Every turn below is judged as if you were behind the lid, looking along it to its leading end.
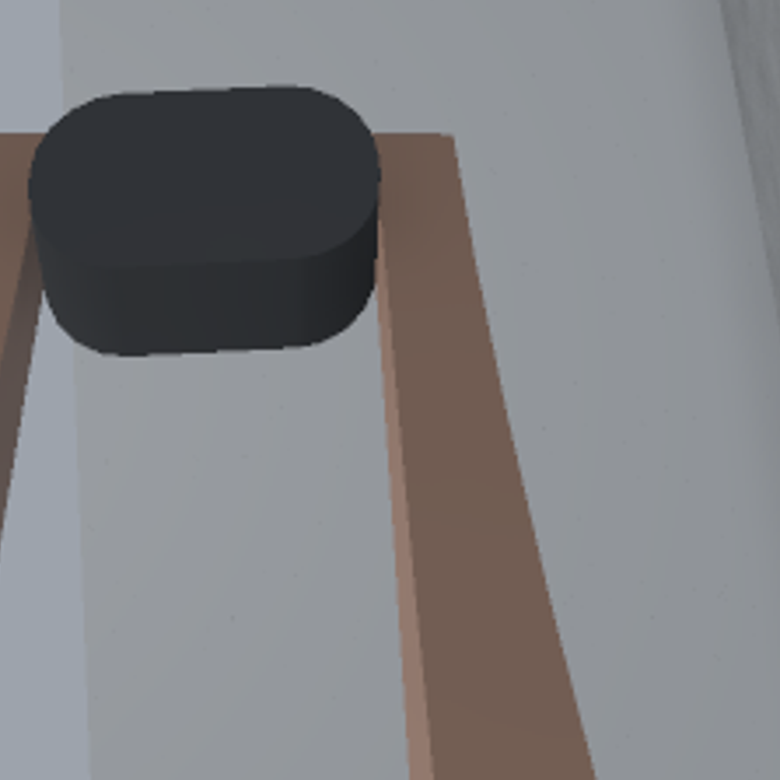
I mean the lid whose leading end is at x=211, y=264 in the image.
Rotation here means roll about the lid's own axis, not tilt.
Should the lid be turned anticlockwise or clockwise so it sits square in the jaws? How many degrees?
clockwise, 3°

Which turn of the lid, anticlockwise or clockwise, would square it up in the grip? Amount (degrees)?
clockwise, 3°
